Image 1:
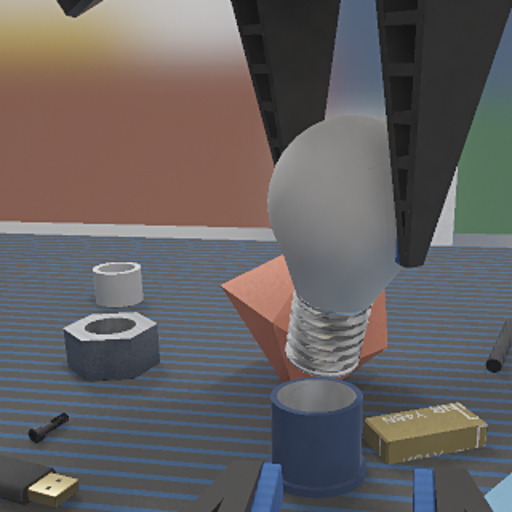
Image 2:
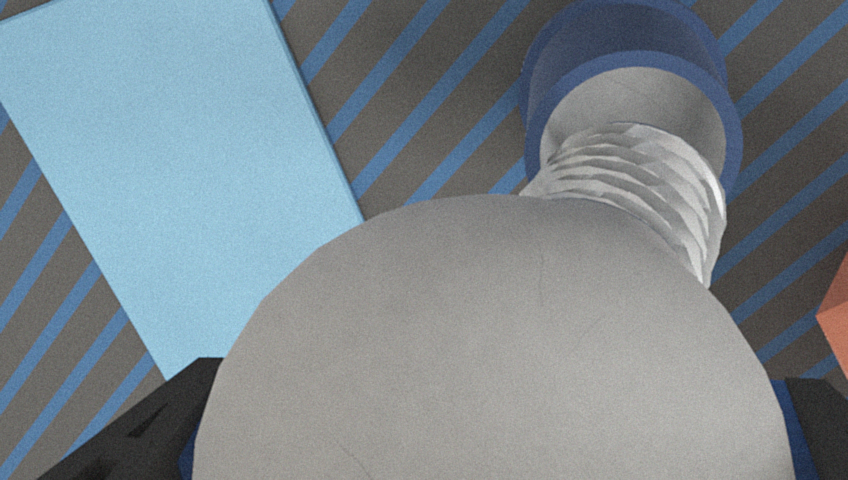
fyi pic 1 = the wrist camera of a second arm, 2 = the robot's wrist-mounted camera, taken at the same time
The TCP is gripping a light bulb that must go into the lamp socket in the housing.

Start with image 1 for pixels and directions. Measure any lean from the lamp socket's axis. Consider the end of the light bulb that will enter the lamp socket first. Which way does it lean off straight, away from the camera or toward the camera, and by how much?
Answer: Away from the camera, 13.5°
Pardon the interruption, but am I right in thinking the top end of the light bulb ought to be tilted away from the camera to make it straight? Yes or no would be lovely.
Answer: Yes
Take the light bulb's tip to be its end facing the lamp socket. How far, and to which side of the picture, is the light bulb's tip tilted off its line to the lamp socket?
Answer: 8.7° to the left
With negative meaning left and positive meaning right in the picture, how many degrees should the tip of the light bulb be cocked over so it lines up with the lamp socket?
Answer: 8.7°
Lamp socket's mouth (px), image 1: [316, 395]
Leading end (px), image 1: [321, 356]
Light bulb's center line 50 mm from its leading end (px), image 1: [347, 222]
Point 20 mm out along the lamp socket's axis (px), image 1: [316, 341]
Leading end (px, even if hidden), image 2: [629, 205]
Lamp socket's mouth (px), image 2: [631, 154]
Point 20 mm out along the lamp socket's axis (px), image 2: [641, 215]
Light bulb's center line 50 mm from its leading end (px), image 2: [510, 435]
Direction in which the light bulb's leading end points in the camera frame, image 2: [0.40, -0.45, 0.80]
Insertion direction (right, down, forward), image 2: [0.14, -0.48, 0.87]
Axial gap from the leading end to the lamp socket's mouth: 14 mm
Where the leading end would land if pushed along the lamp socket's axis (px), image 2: [623, 163]
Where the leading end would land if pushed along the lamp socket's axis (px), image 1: [321, 395]
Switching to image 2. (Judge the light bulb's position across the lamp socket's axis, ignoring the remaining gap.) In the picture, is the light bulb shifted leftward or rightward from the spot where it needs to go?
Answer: It's shifted leftward.
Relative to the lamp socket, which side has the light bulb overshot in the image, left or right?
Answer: Left
